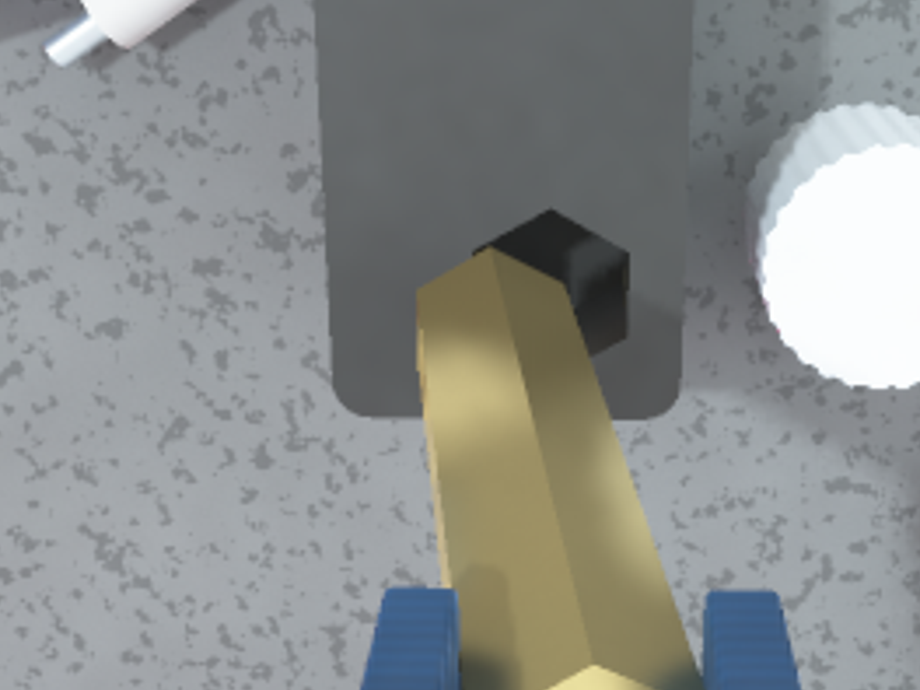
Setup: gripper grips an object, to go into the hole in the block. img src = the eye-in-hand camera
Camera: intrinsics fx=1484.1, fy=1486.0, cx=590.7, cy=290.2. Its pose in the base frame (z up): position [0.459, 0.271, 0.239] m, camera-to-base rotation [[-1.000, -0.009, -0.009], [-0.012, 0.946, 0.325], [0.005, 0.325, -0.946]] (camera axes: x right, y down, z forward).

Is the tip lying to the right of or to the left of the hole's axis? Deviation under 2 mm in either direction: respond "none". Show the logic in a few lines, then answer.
Tip at [490, 325], hole at [550, 295]
Gap along the axis ≈ 12.4 mm
Pushed straight in, it lands at [495, 294]
Its miss has a component of 54.3 px left
Scale that way ≈ 7.22 px/mm
Offset = 54.3 / 7.22 = 7.5 mm
=> left

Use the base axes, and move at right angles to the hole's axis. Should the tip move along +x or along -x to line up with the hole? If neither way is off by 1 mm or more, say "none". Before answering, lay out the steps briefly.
Move right ≈ 7.5 mm, along [-0.99, 0.11, 0.00]
Move to the far side ≈ -0.8 mm, along [0.11, 0.99, 0.00]
x: 7.5 × -0.99 + -0.8 × 0.11 = -7.5 mm
=> -x

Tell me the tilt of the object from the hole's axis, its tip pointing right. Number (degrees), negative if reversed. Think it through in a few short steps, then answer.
Tip at [490, 325]
50 mm back along its center line: [536, 533]
If it were straight, that would be at [460, 501]
The difference has a component of 78.7 px right
At about 10.06 px/mm, that's 78.7 / 10.06 = 7.8 mm
Its rear end leans asin(7.8 / 50) = 9° that way, so its tip points left
=> -9

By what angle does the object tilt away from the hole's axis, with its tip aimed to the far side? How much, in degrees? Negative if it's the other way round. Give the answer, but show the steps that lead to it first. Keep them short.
Tip at [490, 325]
50 mm back along its center line: [536, 533]
If it were straight, that would be at [460, 501]
The difference has a component of 26.7 px to the far side
At about 9.01 px/mm, that's 26.7 / 9.01 = 3.0 mm
Its rear end leans asin(3.0 / 50) = 3° that way, so its tip points to the near side
=> -3

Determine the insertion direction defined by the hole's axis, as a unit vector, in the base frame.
[0.00, 0.00, -1.00]

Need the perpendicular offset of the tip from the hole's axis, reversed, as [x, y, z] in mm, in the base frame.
[-7.6, 0.0, 0.0]

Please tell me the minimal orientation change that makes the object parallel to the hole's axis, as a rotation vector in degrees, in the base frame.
[4, 9, 0]

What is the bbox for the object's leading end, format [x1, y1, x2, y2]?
[416, 251, 563, 396]

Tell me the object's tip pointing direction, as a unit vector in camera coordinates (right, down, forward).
[-0.15, -0.39, 0.91]

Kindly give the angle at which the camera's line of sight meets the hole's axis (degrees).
19

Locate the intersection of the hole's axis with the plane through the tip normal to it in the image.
[548, 326]
